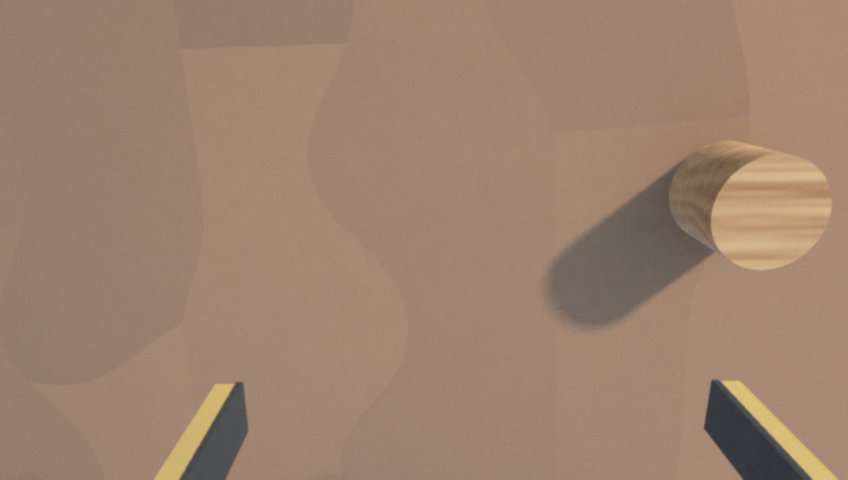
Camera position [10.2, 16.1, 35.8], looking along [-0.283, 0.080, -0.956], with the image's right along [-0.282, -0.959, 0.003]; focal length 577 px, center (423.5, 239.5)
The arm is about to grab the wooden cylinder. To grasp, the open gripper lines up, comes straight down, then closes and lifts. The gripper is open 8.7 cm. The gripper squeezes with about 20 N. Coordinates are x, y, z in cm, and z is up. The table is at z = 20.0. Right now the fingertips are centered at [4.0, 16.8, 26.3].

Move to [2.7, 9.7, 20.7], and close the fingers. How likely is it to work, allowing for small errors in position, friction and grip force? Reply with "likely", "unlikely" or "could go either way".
unlikely

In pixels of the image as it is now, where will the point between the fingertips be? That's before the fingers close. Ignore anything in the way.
[719, 266]
